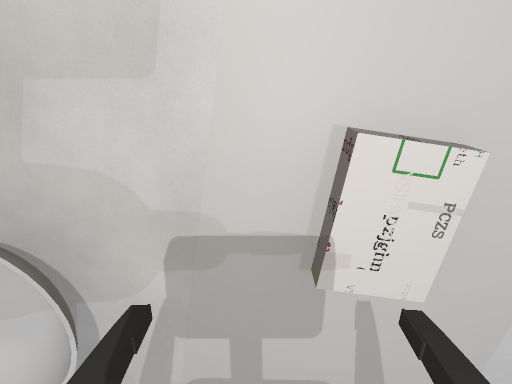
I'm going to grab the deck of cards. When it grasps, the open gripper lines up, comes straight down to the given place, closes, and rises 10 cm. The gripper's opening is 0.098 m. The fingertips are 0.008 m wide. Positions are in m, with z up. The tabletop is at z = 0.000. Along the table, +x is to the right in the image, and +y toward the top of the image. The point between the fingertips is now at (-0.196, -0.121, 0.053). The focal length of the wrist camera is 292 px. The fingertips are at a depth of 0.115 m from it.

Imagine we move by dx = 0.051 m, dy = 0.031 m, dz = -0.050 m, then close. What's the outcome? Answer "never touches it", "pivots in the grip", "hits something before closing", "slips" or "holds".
holds
